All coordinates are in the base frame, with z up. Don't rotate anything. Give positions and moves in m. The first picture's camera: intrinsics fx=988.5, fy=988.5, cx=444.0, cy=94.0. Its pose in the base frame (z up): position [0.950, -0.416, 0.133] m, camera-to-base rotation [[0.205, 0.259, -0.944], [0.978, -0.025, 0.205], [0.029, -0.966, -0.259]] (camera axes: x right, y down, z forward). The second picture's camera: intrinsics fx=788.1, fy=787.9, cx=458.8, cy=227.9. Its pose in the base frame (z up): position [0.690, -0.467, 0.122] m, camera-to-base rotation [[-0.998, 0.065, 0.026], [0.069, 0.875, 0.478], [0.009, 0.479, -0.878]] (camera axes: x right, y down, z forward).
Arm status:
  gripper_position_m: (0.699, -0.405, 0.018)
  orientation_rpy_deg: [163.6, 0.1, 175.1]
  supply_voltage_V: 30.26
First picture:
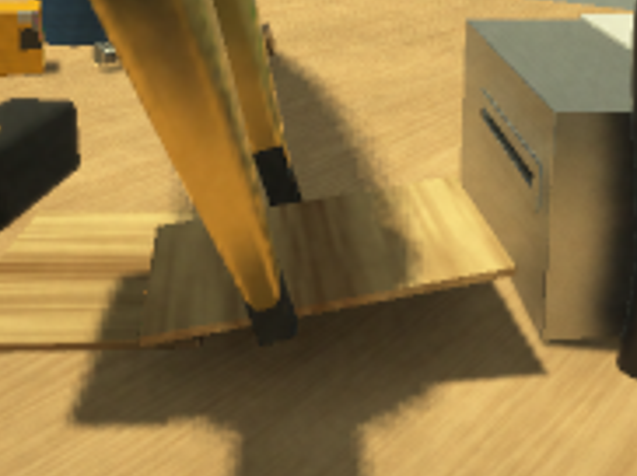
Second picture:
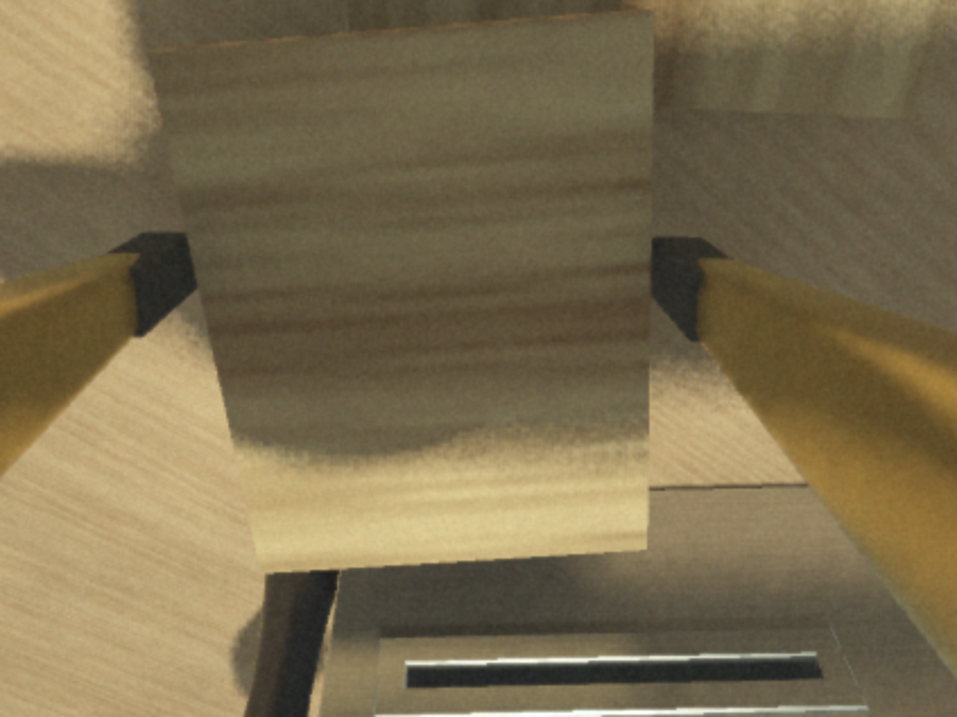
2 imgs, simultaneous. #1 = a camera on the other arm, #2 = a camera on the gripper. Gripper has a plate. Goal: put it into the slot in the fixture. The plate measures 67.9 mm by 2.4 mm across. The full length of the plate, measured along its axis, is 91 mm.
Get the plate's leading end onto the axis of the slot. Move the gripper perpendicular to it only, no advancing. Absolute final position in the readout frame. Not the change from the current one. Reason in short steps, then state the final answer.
Now at (0.699, -0.405, 0.018)
Move by (-0.027, 0.001, 0.014)
x: 0.699 - 0.027 = 0.672
y: -0.405 + 0.001 = -0.404
z: 0.018 + 0.014 = 0.032
Answer: (0.672, -0.404, 0.032)

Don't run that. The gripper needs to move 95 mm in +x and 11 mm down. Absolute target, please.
(0.794, -0.405, 0.007)
